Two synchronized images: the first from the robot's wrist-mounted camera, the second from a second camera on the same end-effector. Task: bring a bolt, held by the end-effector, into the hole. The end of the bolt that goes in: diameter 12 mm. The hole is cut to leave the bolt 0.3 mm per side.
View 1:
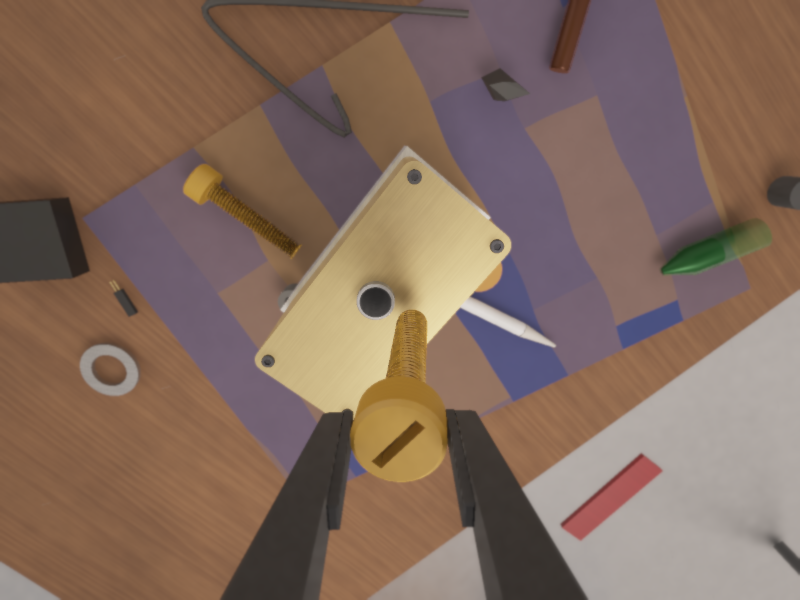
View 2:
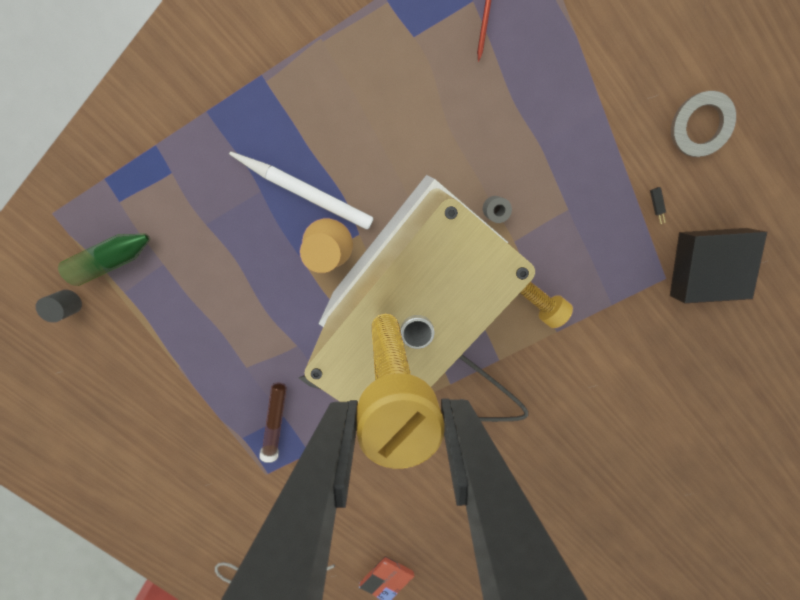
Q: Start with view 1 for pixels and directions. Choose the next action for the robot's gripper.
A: Swing the bolt's back end 4° right, pivoting on its tip. Shift the bolt 14.2 mm left and 6.1 mm closer to the camera. Then guide it straight in.

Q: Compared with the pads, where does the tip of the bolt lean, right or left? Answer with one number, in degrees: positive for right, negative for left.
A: 4
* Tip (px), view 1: (412,323)
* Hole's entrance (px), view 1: (375,302)
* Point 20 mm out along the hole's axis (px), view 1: (373,321)
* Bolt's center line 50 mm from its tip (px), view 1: (404,389)
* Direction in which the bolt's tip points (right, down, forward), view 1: [0.07, -0.33, 0.94]
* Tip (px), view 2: (385,326)
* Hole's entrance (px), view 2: (417,333)
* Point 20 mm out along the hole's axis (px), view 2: (420,353)
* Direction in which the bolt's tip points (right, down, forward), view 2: [-0.09, -0.31, 0.95]
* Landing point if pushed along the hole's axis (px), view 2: (385,320)
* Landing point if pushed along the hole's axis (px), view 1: (411,317)
